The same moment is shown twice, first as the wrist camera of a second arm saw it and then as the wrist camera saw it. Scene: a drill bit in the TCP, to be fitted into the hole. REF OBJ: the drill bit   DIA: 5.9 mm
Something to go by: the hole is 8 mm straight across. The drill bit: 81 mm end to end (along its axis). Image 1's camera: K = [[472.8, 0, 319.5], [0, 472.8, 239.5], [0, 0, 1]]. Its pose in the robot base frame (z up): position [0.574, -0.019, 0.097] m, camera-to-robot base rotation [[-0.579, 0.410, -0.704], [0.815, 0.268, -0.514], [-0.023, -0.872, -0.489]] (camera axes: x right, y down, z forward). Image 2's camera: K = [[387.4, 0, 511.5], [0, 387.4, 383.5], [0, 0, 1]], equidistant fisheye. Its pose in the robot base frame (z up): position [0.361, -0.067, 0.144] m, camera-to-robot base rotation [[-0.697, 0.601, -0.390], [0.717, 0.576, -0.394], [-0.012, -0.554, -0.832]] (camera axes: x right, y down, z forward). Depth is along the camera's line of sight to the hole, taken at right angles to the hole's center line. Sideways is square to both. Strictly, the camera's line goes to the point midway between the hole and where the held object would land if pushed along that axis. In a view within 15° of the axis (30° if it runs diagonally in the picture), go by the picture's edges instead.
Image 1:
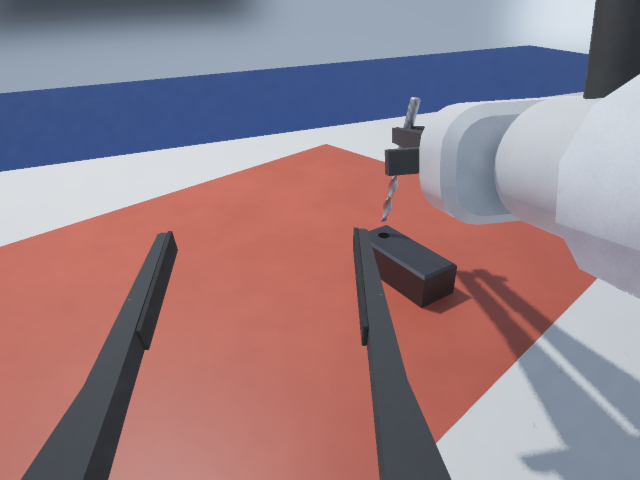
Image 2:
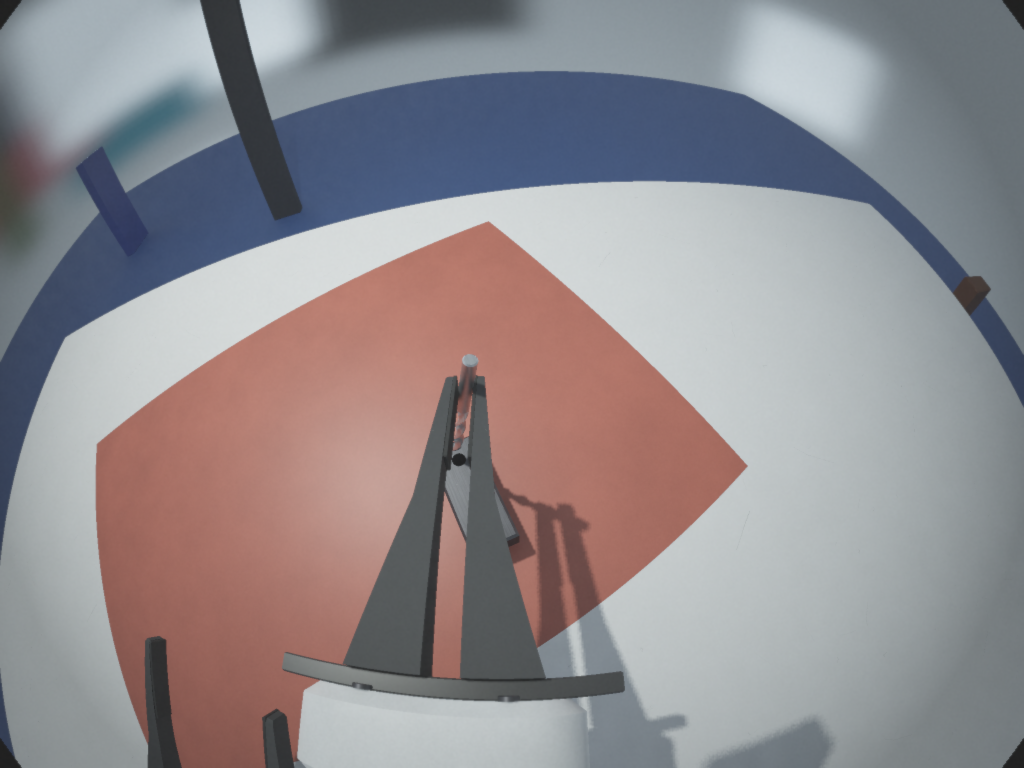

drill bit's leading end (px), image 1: (383, 220)
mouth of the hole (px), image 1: (384, 235)
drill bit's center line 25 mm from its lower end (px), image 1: (392, 185)
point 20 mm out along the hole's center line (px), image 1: (385, 208)
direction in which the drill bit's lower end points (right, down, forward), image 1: [-0.17, 0.87, 0.46]
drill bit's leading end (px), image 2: (456, 448)
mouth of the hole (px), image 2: (458, 459)
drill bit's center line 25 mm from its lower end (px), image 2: (459, 427)
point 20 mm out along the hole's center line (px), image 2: (453, 444)
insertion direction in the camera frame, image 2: [0.01, 0.55, 0.83]
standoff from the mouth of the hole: 10.0 mm
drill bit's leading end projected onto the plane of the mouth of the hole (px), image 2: (459, 455)
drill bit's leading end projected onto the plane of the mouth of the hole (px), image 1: (383, 233)

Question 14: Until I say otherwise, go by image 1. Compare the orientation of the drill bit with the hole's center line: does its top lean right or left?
right

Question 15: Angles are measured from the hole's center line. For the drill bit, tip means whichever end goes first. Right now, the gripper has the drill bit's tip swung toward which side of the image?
Left

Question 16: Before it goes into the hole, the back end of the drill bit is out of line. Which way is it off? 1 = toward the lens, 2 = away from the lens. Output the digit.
2

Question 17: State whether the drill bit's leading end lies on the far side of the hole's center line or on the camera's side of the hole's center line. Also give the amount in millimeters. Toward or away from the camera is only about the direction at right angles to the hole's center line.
2.5 mm to the far side
